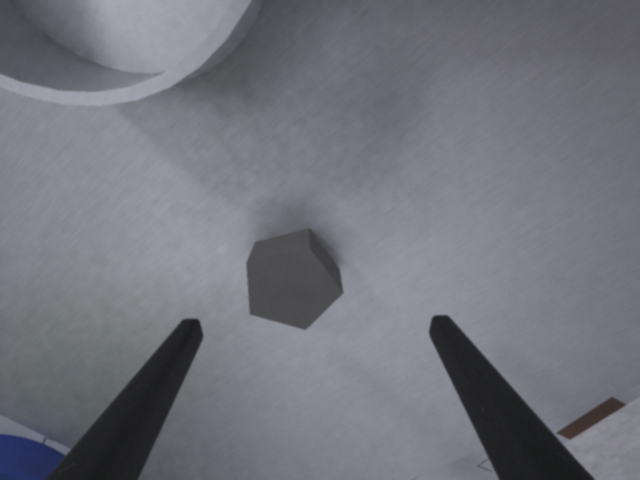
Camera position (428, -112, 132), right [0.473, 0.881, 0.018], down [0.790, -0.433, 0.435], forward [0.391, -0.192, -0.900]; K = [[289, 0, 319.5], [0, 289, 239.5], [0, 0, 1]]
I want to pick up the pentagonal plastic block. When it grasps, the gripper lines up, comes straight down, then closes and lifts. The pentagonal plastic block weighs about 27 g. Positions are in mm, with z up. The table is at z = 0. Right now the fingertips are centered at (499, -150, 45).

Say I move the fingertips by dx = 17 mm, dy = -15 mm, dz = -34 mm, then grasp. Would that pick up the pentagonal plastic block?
No

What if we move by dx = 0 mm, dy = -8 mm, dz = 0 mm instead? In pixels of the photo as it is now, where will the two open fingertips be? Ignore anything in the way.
(185, 336) and (410, 332)

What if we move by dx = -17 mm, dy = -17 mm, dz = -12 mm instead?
(154, 295) and (369, 292)
